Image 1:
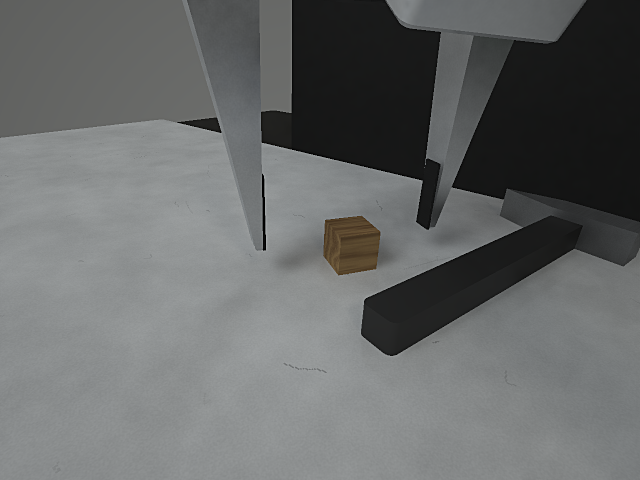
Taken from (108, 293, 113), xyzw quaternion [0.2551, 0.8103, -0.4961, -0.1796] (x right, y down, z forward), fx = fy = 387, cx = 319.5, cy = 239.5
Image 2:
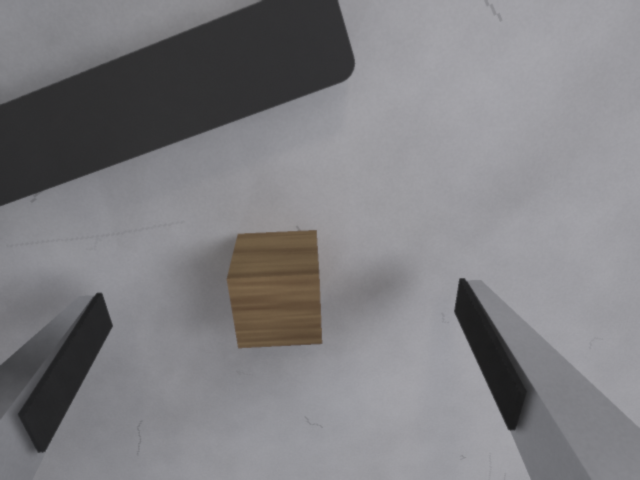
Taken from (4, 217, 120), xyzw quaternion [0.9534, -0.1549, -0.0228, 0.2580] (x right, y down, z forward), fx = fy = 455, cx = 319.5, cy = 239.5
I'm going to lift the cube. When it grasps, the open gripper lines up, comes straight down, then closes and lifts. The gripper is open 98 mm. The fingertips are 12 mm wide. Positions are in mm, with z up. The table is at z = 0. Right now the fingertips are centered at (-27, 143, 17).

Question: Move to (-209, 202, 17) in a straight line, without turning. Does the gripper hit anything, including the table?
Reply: Yes.
